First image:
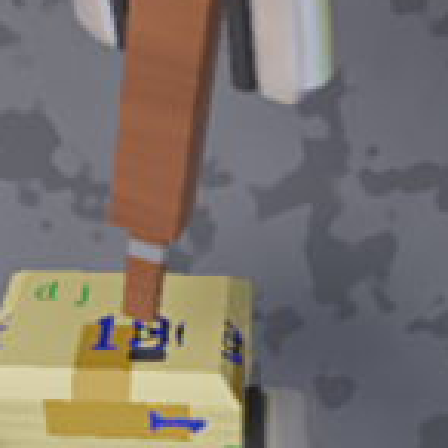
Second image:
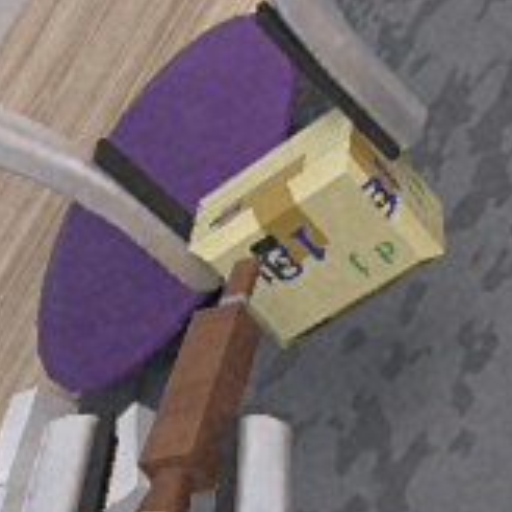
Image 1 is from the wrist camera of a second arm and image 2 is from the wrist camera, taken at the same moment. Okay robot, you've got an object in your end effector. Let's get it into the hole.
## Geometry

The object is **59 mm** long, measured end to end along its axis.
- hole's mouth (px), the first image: (147, 355)
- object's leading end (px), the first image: (139, 315)
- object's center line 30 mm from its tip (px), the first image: (171, 59)
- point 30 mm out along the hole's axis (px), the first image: (131, 116)
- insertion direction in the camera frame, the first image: [0.01, 0.82, 0.58]
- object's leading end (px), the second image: (248, 263)
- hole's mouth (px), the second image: (264, 245)
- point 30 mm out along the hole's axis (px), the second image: (244, 379)
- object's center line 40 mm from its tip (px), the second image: (172, 486)
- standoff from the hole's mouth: 7.8 mm
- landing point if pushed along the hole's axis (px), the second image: (253, 232)
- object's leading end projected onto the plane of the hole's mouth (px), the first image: (143, 370)
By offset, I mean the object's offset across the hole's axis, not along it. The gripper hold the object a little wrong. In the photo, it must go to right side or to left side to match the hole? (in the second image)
Right side
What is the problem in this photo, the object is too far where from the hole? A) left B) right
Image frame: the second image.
A
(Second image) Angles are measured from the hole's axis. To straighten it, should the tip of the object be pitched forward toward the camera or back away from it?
The tip should be pitched back away from the camera.
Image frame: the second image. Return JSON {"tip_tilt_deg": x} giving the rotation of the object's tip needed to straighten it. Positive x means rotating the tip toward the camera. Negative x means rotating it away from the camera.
{"tip_tilt_deg": -6}
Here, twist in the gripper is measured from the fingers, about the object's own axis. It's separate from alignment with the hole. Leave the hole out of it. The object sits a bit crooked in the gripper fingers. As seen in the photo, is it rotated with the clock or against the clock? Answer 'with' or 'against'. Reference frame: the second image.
against
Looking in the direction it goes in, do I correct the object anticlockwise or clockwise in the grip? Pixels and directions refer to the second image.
clockwise
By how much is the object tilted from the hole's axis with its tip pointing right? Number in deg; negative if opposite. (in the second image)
6
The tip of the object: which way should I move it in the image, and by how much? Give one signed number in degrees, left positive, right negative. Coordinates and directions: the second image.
6°
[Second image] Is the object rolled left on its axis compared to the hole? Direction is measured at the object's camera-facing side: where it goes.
no
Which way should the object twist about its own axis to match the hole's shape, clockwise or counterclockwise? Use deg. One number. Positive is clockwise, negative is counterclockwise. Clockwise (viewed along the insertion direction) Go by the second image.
-13
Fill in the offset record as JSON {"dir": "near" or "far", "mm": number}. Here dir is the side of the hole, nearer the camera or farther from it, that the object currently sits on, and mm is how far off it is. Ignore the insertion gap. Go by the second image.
{"dir": "near", "mm": 1.9}
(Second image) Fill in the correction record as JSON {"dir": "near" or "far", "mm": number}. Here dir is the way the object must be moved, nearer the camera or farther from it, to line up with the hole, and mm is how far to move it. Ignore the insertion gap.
{"dir": "far", "mm": 1.9}
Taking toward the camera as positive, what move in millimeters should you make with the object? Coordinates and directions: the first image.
-2.6 mm
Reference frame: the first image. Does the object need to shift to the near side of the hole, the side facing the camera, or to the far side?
far
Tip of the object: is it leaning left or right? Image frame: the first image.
Left.
